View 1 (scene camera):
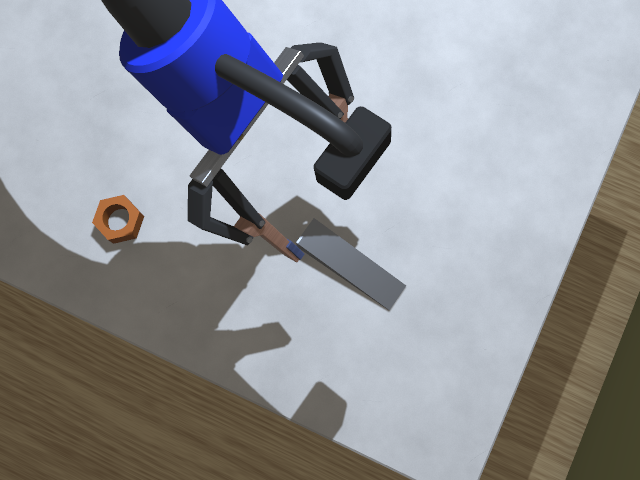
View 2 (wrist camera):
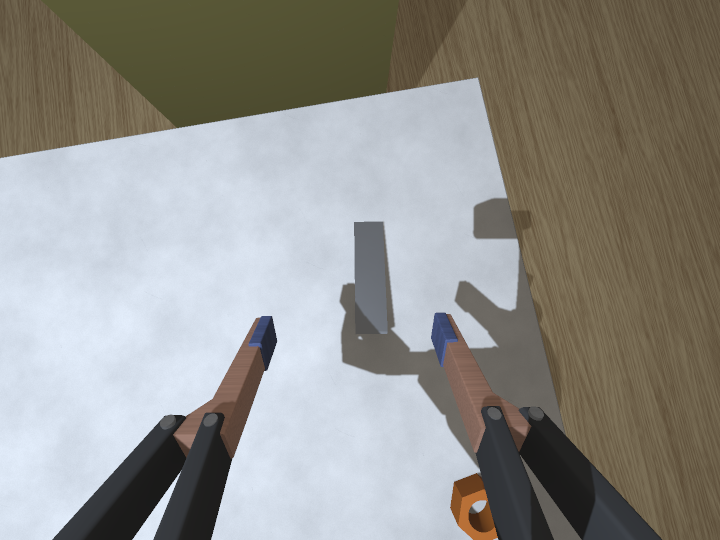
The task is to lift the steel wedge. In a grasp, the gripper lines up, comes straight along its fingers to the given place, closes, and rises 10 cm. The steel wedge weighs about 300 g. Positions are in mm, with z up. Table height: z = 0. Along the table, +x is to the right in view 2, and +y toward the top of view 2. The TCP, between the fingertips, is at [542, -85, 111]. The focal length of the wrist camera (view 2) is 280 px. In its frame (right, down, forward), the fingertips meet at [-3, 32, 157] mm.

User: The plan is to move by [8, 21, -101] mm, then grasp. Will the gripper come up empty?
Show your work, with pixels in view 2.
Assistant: Open fingertips: [316, 293] and [411, 291]
Their height above the table: 10 mm
Way in: clear.
The fingers overlap it by 17 mm from their tips.
Width at the pads: 28 mm
Once gripped, the pads press on it head-on.
Weight: about 300 g
Center of mass: [369, 289]
The pads can hold that.
Answer: No

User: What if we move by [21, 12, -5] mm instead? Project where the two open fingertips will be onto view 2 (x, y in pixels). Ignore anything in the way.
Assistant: [315, 307] and [466, 304]

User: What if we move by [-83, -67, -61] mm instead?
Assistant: [184, 410] and [302, 407]

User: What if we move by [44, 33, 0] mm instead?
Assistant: [353, 270] and [507, 267]

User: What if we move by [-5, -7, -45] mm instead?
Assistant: [286, 331] and [409, 328]

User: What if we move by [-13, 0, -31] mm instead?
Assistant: [269, 323] and [400, 320]

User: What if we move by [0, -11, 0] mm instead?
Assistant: [274, 349] and [432, 346]

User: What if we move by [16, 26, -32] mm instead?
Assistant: [314, 284] and [442, 282]

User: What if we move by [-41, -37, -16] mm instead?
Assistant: [211, 389] and [358, 386]
